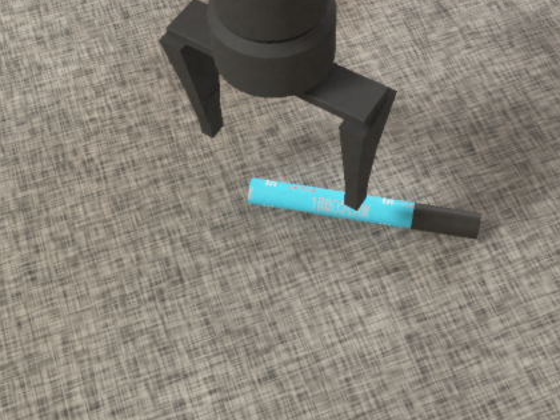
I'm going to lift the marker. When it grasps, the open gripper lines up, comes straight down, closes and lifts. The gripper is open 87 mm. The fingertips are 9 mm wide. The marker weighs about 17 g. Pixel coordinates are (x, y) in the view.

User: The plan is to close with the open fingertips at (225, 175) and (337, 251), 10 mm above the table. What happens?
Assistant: It slips out as the fingers close.
